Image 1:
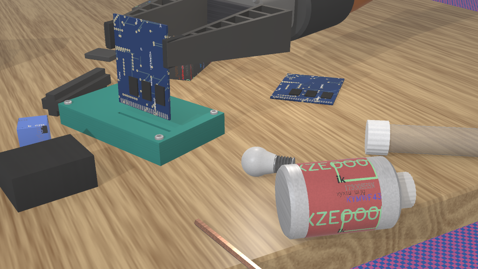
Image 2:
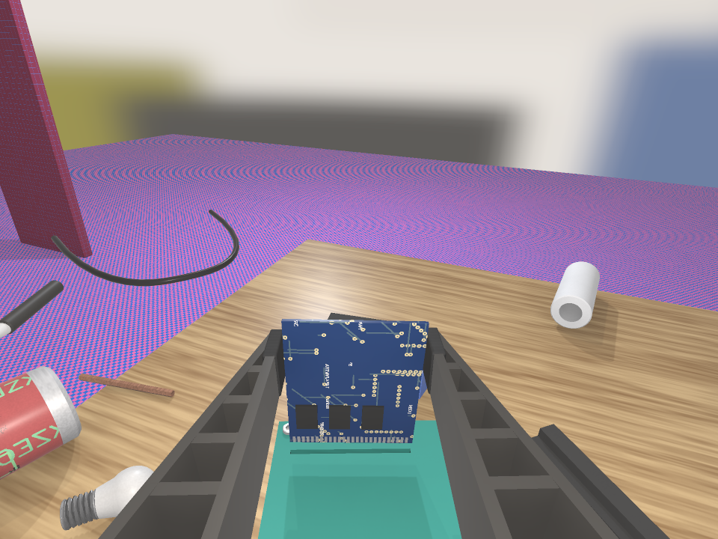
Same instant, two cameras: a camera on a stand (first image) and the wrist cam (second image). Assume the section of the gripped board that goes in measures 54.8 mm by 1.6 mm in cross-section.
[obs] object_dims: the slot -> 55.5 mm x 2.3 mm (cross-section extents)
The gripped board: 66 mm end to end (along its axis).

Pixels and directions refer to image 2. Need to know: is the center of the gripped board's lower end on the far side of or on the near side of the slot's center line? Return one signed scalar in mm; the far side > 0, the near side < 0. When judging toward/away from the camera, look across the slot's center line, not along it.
-1
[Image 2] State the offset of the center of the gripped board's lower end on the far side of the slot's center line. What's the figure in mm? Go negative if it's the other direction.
-1
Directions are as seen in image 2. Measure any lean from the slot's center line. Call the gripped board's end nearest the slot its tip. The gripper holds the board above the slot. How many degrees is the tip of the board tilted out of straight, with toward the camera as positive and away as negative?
-2°
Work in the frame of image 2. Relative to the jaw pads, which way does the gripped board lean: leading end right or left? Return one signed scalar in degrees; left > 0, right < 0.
2
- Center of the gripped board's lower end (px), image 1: [144, 110]
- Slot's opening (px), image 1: [143, 121]
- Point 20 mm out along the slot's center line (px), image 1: [141, 95]
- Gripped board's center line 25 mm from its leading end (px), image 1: [142, 77]
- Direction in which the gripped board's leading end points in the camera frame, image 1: [-0.01, 0.92, 0.39]
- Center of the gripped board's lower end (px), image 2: [351, 441]
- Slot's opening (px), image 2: [350, 451]
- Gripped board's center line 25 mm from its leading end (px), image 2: [352, 401]
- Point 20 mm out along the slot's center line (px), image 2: [351, 419]
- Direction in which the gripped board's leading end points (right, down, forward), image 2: [-0.03, 0.88, 0.47]
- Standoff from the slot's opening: 8 mm
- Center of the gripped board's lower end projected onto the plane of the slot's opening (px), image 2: [350, 453]
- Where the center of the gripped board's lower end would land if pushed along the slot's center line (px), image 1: [144, 120]
